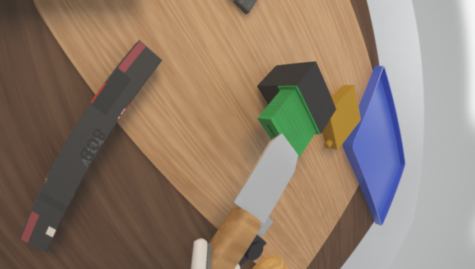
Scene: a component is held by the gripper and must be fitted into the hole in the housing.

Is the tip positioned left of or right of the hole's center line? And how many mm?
right, 7 mm
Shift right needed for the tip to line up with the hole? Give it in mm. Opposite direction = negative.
-7
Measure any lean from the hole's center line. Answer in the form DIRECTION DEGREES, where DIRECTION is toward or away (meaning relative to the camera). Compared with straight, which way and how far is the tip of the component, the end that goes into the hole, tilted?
toward 2.6
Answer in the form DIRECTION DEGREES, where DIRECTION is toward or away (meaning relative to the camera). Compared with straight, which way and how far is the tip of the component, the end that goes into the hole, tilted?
toward 2.6
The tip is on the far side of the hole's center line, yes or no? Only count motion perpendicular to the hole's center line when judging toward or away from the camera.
no
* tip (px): [290, 144]
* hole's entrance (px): [277, 140]
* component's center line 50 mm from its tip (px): [239, 228]
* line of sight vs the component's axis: 66.4°
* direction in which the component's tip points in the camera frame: [0.53, -0.78, 0.33]
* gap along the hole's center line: 5 mm
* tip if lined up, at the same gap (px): [273, 146]
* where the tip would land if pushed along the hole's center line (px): [294, 138]
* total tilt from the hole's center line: 6.5°
